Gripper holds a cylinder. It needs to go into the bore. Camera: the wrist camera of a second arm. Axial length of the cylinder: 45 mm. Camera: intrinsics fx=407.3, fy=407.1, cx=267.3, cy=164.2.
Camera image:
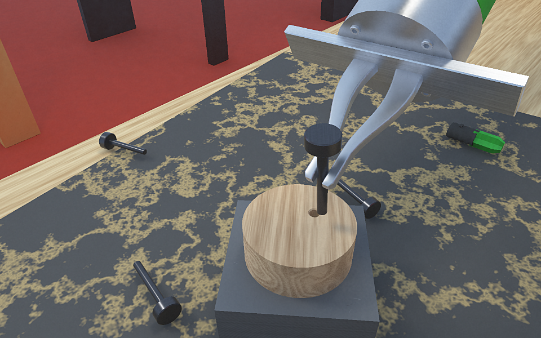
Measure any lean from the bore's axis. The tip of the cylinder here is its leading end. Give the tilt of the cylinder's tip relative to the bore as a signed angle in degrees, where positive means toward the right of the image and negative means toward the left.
+3°

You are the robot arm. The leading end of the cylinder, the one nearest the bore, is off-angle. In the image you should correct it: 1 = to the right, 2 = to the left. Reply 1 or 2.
2

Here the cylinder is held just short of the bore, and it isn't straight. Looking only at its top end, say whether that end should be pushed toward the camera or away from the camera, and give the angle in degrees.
Away from the camera, 3°

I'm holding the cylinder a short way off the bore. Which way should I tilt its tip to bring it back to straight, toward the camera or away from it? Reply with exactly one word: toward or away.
toward

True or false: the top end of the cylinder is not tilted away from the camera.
True

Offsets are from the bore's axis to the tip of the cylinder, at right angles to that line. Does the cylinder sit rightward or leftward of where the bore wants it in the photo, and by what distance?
Rightward, 3.5 mm

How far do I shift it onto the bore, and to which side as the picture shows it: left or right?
3.5 mm to the left

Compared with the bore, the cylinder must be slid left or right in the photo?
Left

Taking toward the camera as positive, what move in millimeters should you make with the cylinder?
-7.4 mm

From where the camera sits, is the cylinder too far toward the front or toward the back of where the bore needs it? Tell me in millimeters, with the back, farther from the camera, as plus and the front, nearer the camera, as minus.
-7.4 mm

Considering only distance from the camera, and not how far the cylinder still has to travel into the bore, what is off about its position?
It is too close to the camera
